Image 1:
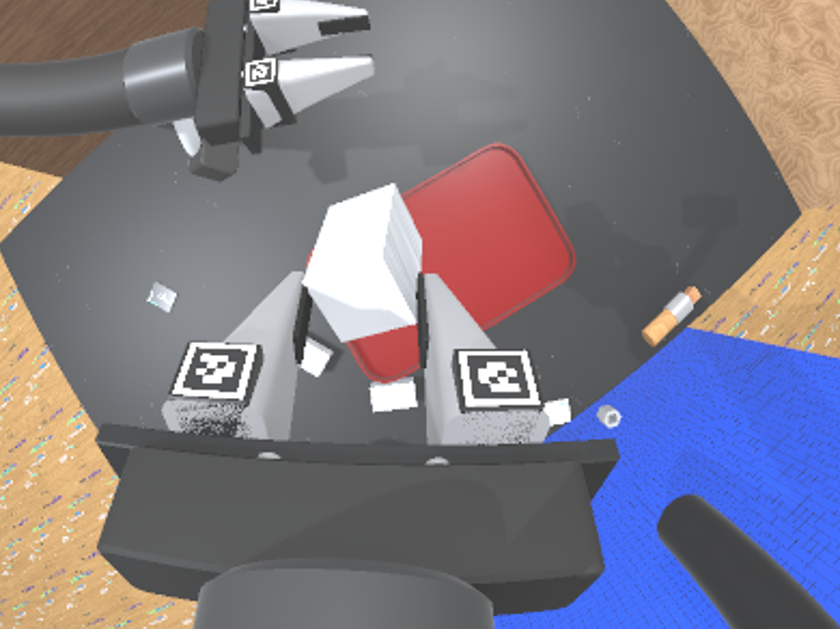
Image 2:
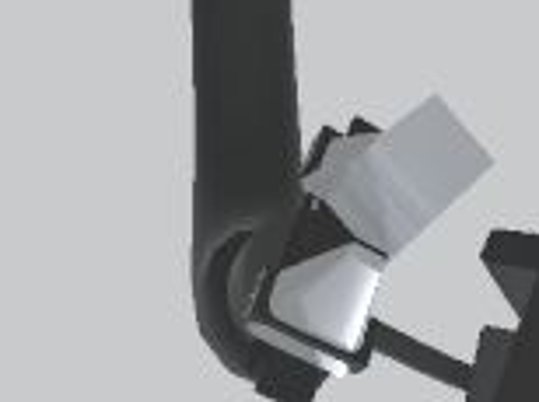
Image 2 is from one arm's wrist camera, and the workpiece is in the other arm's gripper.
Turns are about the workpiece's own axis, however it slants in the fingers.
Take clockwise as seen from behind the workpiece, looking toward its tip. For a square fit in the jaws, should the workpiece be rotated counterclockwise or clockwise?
clockwise

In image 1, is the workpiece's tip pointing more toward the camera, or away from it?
away

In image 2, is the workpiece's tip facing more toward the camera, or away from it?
toward

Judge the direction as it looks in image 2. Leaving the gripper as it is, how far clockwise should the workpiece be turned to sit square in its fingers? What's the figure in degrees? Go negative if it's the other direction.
-25

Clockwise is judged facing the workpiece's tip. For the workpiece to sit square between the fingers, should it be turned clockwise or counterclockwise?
counterclockwise

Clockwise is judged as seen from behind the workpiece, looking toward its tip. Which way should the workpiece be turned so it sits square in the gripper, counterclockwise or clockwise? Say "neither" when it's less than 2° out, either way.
clockwise
